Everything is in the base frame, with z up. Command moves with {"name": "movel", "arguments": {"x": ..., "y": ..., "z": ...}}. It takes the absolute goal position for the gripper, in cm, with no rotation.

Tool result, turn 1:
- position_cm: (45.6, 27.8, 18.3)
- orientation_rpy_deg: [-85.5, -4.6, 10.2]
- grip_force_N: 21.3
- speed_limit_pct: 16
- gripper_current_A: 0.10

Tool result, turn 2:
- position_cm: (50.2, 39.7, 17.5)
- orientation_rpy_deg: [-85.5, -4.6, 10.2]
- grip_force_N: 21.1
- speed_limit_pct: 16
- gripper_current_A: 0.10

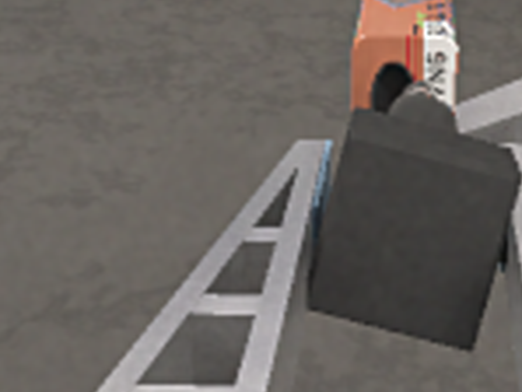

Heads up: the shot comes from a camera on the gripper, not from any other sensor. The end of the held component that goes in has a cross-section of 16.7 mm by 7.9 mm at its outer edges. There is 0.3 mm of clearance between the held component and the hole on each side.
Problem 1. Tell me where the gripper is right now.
(50.2, 39.7, 17.5)
